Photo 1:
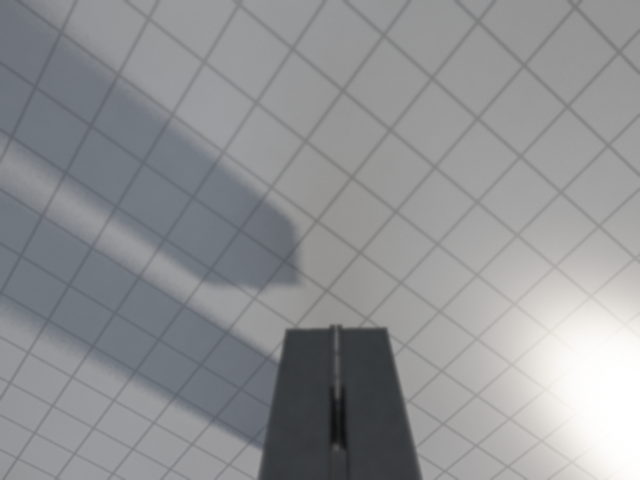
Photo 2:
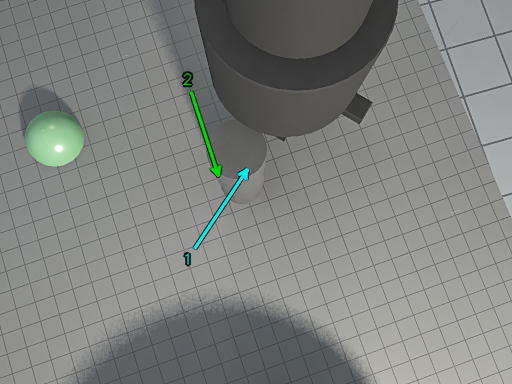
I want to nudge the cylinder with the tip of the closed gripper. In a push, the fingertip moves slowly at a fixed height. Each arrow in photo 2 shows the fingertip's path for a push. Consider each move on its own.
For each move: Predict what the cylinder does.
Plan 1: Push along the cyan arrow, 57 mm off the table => It starts to tip over.
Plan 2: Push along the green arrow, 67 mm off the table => It starts to tip over.
